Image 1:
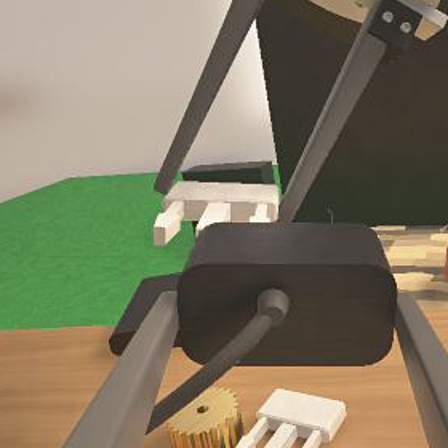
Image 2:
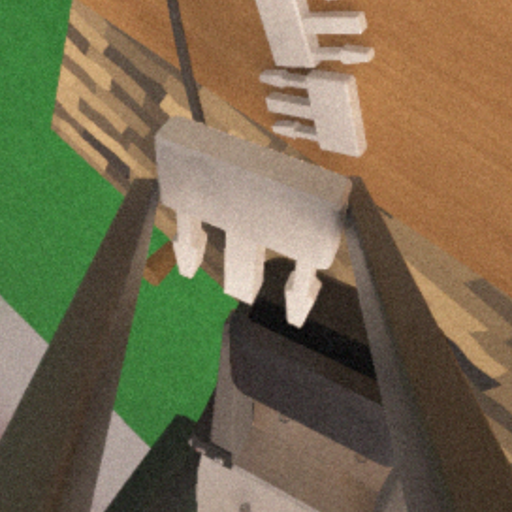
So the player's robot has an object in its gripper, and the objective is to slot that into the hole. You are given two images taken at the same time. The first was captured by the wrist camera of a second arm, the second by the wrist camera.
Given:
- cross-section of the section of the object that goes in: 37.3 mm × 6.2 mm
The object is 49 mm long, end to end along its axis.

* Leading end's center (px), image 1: (208, 237)
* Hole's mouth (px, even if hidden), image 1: (276, 252)
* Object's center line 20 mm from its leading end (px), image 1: (217, 217)
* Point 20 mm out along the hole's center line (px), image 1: (277, 226)
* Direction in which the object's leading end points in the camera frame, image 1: [0.03, 0.28, -0.96]
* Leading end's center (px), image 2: (243, 289)
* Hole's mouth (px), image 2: (320, 339)
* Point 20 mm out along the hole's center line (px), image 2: (327, 299)
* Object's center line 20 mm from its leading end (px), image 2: (246, 242)
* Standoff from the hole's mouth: 0.0087 m
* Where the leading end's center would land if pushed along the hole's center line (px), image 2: (243, 306)
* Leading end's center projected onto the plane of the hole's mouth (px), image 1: (203, 249)
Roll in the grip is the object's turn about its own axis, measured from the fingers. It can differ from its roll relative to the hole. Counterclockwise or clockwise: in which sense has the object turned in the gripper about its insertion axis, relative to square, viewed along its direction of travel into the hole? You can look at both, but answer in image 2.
Clockwise
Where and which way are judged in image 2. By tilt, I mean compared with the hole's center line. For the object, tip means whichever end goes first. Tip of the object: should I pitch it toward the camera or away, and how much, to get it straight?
Away, 2.7°
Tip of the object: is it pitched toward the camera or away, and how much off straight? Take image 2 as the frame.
Toward, 2.7°
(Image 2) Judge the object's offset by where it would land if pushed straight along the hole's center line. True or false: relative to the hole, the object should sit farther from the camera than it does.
False
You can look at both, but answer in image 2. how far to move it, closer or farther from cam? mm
closer, 6.3 mm
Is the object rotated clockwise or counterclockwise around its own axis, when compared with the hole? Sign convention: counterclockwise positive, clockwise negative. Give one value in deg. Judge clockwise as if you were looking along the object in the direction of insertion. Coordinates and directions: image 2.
1.3
